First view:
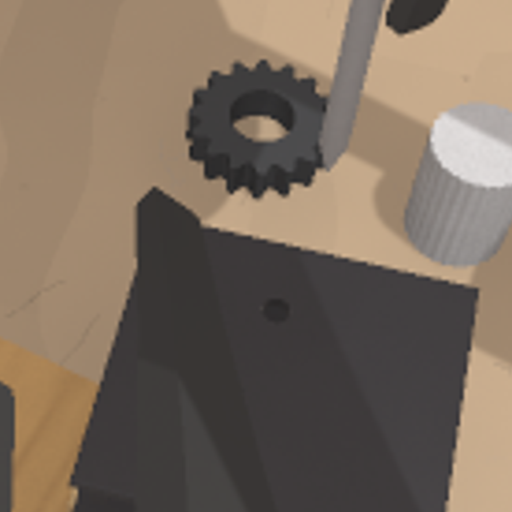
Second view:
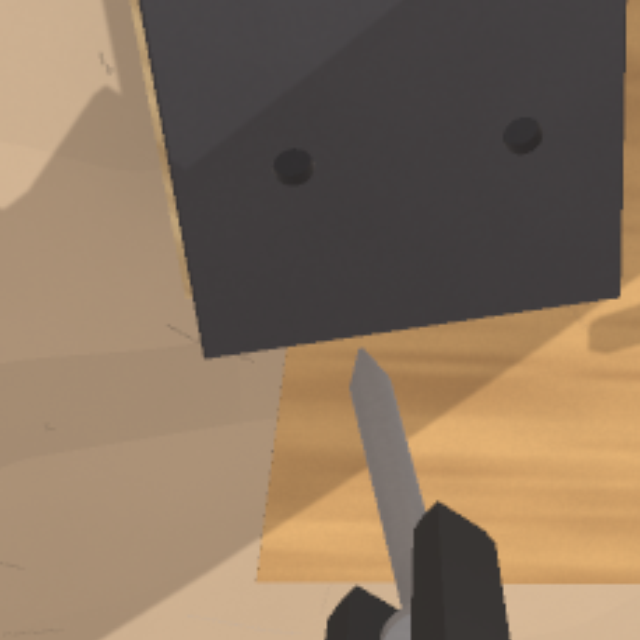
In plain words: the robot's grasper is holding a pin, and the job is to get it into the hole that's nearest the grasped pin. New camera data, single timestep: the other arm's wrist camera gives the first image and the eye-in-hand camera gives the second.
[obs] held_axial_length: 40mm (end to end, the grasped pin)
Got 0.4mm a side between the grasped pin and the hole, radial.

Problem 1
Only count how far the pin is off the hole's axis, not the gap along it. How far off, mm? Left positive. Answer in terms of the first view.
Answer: -3 mm
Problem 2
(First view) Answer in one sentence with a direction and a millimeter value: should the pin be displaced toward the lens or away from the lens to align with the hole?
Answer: It should be displaced 2 mm away from the lens.
